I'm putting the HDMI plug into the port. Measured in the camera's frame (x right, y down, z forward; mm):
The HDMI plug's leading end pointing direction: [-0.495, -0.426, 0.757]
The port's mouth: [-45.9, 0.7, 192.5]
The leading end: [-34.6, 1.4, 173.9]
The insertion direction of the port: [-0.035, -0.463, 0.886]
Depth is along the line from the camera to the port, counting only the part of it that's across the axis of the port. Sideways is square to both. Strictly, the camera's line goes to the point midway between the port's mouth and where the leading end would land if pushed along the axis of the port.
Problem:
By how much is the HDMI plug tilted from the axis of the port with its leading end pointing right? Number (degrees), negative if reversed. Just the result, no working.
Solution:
-26
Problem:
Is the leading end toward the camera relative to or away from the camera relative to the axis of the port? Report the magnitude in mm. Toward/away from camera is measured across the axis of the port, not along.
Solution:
11.4 mm toward
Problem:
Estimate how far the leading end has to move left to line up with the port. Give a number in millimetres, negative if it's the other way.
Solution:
6.9
